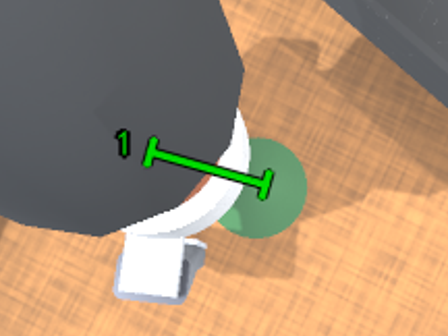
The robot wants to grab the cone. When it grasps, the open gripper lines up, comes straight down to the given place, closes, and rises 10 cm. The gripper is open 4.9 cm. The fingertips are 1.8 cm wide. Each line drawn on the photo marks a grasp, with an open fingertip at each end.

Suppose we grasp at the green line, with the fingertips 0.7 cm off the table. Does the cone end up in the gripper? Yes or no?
No
